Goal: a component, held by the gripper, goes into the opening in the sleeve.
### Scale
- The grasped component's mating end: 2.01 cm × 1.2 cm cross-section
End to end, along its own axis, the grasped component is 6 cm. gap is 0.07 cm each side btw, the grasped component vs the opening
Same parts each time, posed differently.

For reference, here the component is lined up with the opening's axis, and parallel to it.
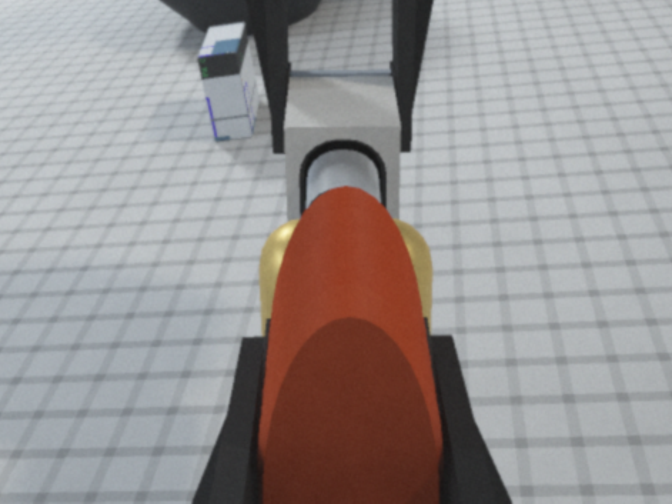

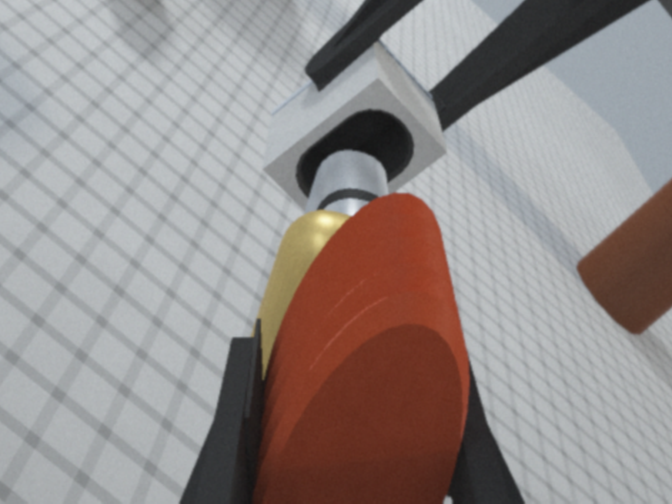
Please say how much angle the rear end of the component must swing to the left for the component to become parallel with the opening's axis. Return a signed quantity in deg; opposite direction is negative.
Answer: 0
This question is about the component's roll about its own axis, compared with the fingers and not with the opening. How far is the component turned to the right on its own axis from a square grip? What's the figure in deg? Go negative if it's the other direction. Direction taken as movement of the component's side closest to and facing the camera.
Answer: 17
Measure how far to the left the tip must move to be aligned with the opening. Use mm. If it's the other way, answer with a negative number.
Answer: -2.2
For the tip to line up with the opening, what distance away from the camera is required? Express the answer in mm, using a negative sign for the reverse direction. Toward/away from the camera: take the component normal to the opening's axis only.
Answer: -2.4

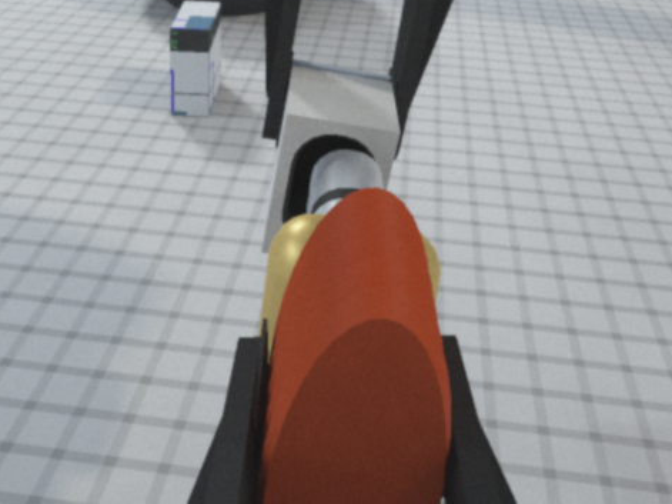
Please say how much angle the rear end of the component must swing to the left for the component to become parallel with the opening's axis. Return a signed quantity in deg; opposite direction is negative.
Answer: 0
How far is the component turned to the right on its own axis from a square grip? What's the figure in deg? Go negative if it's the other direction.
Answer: 8
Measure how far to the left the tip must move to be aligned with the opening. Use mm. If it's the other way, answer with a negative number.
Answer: 2.5
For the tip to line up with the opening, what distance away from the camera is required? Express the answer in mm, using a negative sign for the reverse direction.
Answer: -0.2

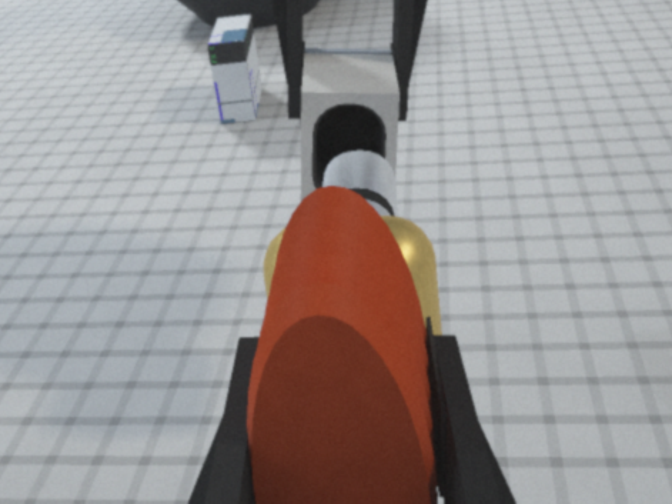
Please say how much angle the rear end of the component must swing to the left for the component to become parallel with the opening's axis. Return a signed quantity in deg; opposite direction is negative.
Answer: -4
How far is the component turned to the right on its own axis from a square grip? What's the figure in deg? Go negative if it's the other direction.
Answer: -5
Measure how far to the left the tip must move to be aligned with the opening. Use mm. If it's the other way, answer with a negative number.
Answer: 2.0
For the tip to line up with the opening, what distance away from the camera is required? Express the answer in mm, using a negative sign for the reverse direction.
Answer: 5.3

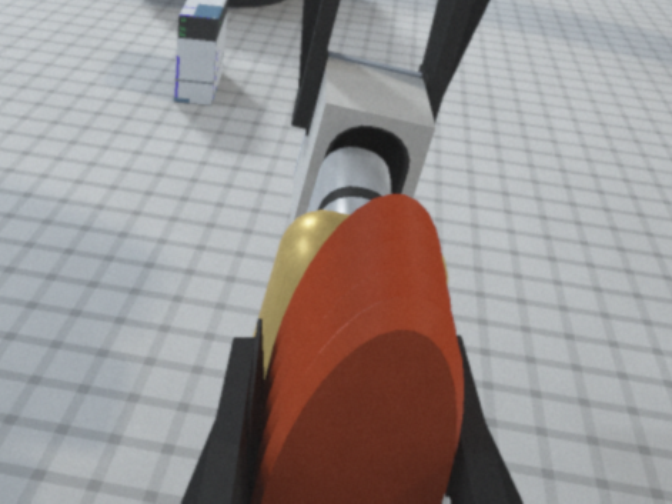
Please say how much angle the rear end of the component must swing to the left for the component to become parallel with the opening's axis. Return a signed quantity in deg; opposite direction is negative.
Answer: -1
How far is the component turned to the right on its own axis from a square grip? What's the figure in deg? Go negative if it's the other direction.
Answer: 16
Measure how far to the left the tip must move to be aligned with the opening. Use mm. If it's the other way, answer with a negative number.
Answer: -2.4

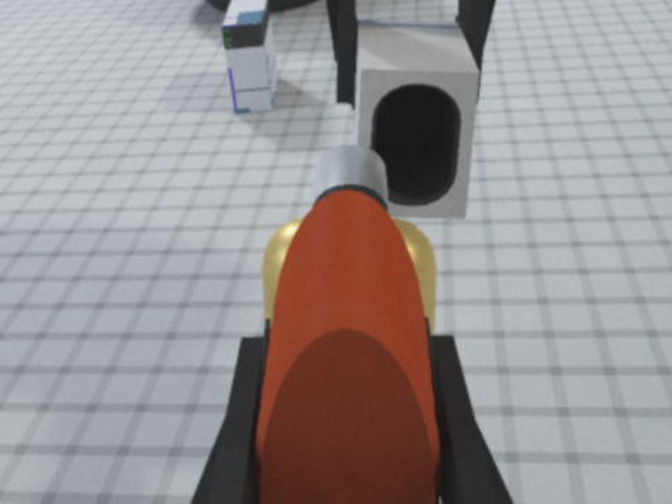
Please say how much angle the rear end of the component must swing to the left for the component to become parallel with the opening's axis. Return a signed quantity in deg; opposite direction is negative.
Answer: -2
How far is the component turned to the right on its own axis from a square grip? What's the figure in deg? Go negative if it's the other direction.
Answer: 0
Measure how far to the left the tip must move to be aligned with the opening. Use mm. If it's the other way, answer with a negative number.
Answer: -11.8
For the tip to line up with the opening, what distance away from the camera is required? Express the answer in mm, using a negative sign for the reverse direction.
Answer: -7.4

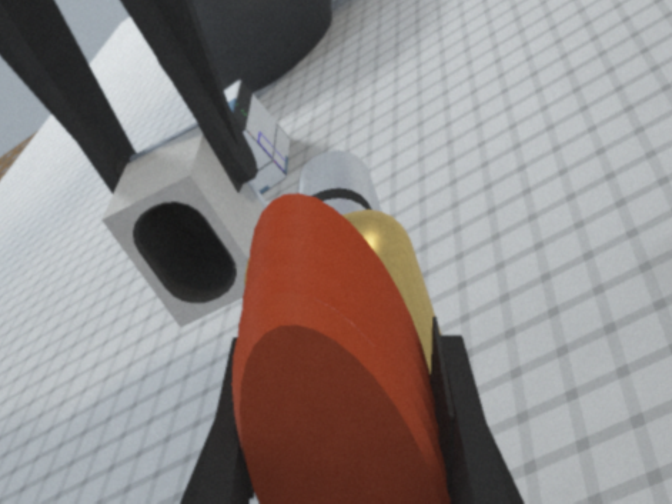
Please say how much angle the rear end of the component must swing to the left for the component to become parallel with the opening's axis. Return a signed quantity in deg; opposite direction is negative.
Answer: 0
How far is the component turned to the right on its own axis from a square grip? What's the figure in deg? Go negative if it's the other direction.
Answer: -16
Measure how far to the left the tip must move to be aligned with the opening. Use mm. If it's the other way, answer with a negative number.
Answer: 26.7
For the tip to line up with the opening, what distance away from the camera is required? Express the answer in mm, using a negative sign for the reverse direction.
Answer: 21.4

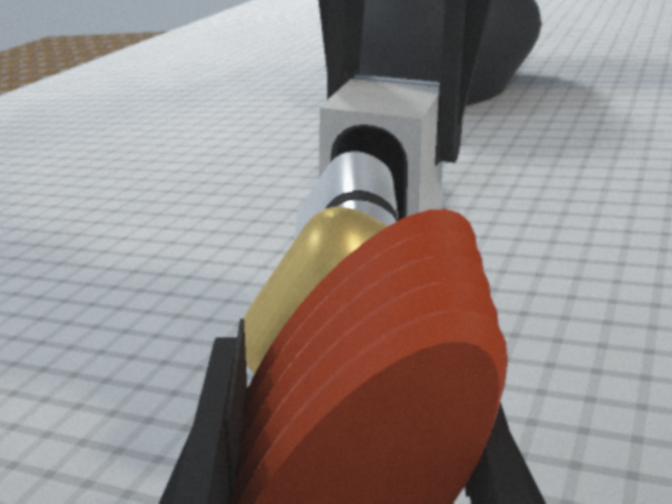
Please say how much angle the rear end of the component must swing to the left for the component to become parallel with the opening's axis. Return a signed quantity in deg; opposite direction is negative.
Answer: 18
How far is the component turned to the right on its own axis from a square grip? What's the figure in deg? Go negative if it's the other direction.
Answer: 32
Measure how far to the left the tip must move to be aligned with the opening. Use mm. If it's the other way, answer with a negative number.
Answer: -0.8
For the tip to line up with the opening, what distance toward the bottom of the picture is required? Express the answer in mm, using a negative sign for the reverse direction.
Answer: 2.1
